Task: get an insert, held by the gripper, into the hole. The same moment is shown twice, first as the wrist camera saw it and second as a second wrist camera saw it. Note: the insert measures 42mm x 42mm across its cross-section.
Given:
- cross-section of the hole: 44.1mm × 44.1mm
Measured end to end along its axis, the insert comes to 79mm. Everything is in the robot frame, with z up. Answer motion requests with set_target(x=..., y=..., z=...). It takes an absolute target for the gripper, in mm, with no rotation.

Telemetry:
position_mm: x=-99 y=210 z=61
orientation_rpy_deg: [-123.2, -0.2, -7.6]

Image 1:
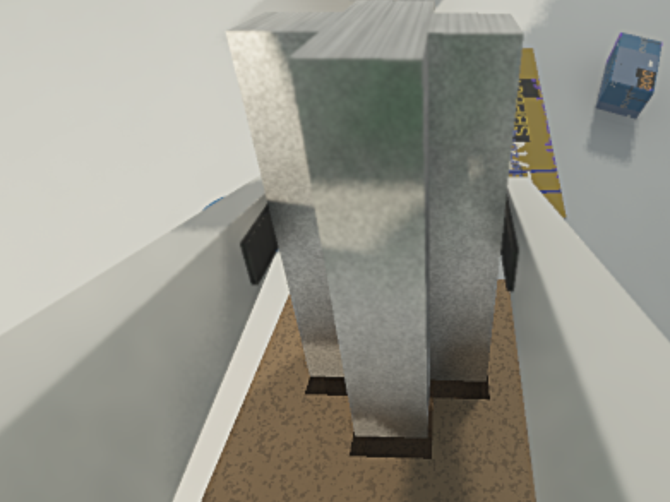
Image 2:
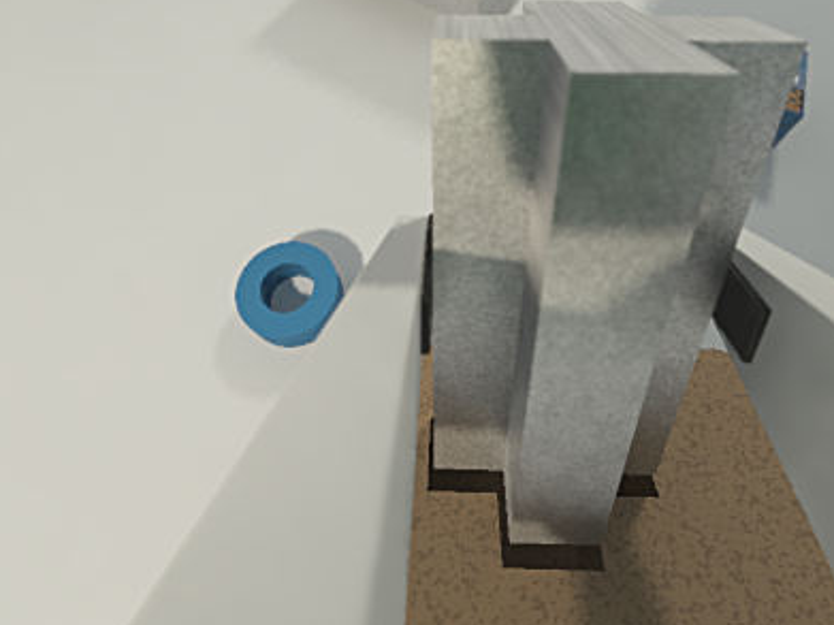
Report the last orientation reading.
[-123.2, -0.2, -7.6]

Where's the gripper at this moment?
x=-99 y=210 z=61
